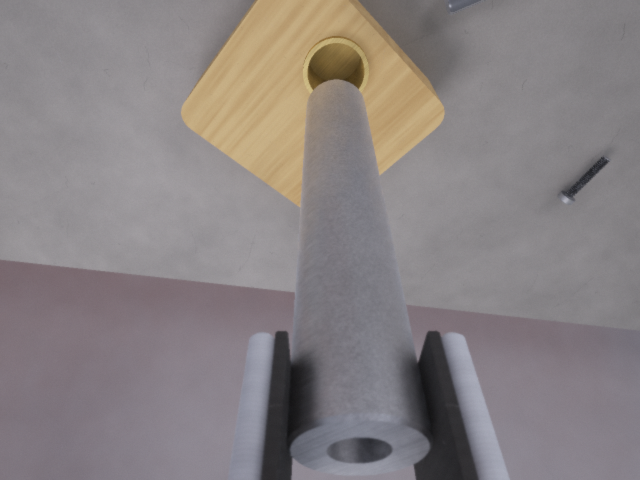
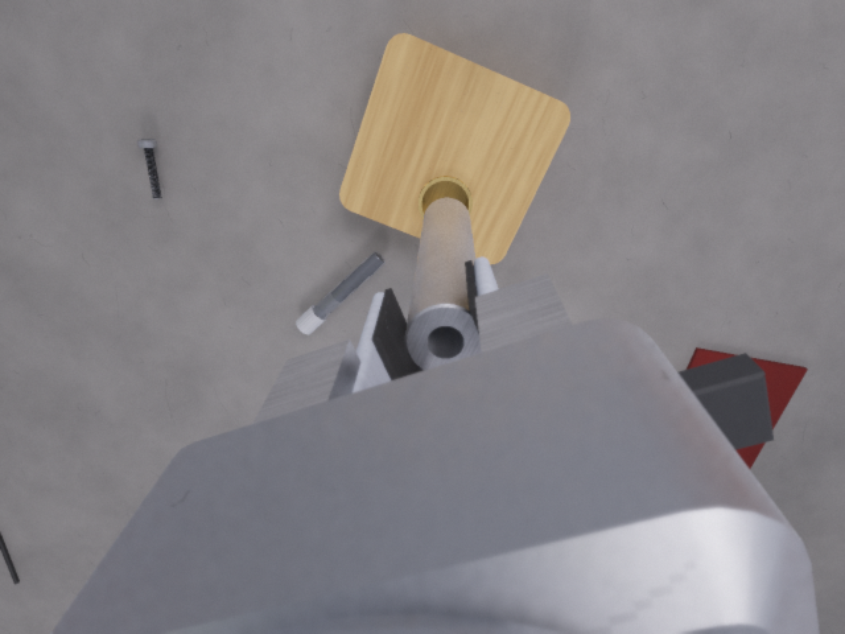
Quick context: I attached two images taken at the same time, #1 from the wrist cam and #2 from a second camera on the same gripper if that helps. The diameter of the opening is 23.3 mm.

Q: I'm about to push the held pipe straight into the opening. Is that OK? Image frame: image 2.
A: Yes. It's lined up and straight, so push it straight in.
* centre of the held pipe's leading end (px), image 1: (335, 109)
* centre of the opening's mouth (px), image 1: (335, 73)
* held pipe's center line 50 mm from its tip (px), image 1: (341, 192)
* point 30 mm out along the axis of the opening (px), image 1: (338, 103)
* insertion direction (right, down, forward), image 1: [0.00, -0.67, 0.75]
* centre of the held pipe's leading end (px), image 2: (446, 220)
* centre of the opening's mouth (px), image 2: (445, 204)
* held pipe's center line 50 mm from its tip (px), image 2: (446, 258)
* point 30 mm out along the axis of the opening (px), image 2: (445, 220)
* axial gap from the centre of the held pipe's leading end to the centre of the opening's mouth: 33 mm
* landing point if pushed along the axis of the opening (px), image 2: (446, 202)
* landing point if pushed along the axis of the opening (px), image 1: (333, 74)
